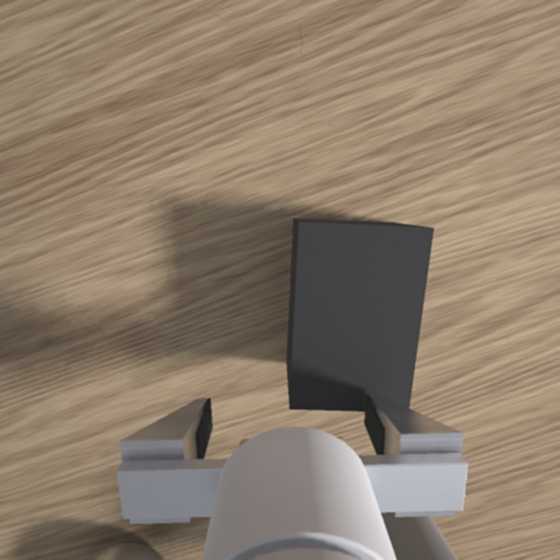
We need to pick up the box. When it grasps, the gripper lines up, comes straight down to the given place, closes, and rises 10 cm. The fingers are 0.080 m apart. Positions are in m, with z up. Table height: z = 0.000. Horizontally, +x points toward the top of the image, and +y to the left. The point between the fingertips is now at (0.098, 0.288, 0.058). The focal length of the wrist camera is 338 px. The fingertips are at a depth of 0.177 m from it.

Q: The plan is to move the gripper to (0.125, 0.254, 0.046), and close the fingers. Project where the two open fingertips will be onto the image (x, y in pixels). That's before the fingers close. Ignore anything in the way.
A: (276, 355) and (423, 351)

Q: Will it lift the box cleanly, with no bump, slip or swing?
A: Yes

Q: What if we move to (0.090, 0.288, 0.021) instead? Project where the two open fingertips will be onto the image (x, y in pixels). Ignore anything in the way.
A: (223, 390) and (348, 387)

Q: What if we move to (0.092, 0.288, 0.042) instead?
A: (217, 406) and (356, 403)

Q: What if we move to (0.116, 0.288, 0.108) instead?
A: (184, 452) and (401, 447)

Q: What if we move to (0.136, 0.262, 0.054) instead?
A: (261, 341) and (417, 338)

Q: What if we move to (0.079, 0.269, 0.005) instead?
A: (255, 391) and (371, 389)

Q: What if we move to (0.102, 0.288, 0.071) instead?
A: (206, 422) and (371, 418)

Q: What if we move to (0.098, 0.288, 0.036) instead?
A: (218, 391) and (355, 388)
